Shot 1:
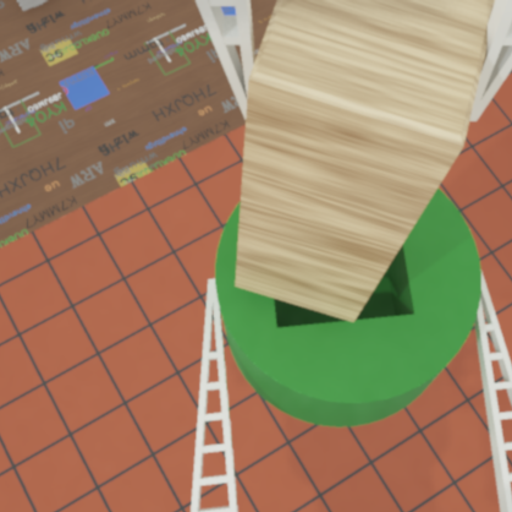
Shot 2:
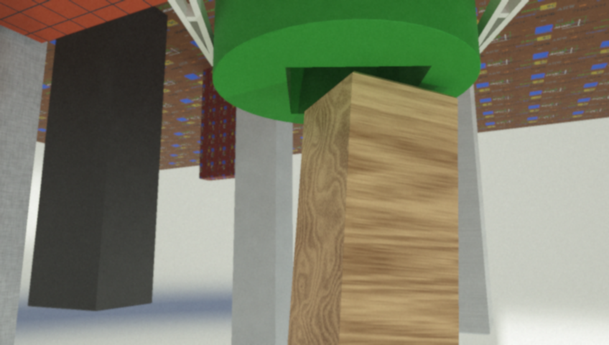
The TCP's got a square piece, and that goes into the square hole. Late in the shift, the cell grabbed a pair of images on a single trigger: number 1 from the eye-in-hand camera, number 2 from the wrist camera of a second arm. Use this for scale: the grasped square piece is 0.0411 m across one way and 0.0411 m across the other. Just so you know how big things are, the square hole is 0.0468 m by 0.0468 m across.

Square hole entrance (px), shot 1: (337, 256)
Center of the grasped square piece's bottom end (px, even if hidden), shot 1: (310, 250)
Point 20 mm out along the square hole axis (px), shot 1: (342, 232)
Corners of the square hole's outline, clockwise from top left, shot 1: (263, 201), (393, 190), (414, 314), (276, 327)
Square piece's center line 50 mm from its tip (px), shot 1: (331, 184)
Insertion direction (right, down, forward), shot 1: [-0.05, 0.33, 0.94]
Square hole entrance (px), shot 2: (351, 93)
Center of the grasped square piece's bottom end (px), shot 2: (375, 102)
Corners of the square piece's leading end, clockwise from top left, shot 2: (308, 108), (354, 71), (452, 95), (391, 125)
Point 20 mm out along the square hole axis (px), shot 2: (352, 145)
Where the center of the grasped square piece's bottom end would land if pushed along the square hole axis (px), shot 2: (375, 94)
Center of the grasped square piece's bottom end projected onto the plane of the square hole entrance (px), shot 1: (310, 254)
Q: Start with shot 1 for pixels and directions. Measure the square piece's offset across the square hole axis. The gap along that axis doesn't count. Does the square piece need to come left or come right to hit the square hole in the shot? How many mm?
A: Right, 9.4 mm
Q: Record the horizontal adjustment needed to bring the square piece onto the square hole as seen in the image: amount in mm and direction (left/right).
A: 9.4 mm right
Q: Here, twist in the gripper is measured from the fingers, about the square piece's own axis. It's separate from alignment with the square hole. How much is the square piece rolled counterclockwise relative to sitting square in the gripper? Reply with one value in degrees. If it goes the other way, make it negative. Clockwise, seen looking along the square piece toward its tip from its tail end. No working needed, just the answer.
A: -16
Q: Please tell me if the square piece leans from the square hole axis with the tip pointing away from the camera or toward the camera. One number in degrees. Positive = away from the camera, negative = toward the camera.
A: 0
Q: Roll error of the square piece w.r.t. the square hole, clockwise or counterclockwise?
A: Clockwise
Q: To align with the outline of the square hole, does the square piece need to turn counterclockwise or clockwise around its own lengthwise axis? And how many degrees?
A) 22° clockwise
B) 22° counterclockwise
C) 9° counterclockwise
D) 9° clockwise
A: B
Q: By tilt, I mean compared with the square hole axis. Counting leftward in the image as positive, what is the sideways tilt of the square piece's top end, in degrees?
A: -5°
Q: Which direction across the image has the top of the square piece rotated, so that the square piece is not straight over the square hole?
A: Right
